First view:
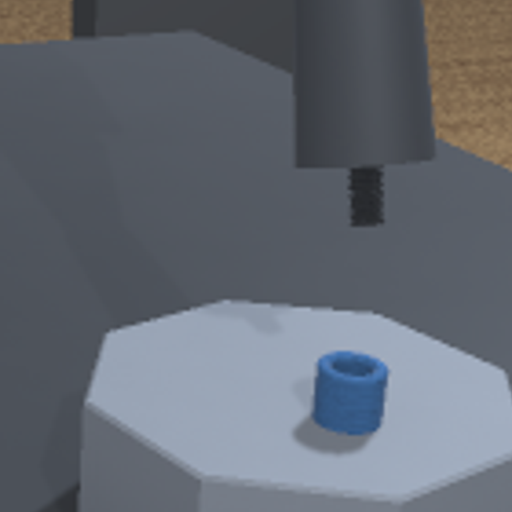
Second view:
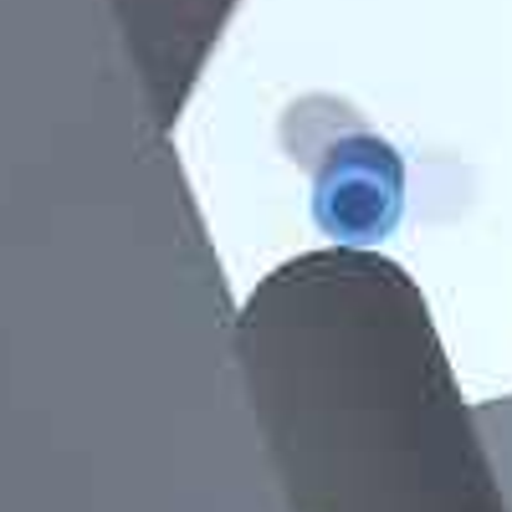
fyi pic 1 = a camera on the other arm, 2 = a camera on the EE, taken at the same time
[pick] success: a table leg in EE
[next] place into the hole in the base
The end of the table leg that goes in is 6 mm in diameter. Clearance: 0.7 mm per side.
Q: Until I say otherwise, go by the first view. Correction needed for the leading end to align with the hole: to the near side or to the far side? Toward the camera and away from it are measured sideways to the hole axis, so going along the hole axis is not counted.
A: far side
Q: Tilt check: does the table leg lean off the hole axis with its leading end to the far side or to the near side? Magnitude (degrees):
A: 13° to the near side
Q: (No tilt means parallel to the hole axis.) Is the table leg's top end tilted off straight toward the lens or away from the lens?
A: Away from the lens, 13 degrees.
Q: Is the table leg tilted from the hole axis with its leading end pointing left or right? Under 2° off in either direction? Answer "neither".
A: right
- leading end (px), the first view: (368, 224)
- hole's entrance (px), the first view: (352, 365)
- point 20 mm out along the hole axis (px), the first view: (365, 259)
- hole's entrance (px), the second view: (355, 208)
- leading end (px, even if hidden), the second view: (316, 294)
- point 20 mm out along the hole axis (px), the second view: (343, 278)
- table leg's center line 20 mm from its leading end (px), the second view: (347, 377)
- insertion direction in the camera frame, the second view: [0.00, -0.37, 0.93]
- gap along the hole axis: 27 mm
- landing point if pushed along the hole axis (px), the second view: (337, 195)
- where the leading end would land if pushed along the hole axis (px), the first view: (350, 372)
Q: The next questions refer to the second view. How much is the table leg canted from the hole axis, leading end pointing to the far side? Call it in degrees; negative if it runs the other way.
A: 4
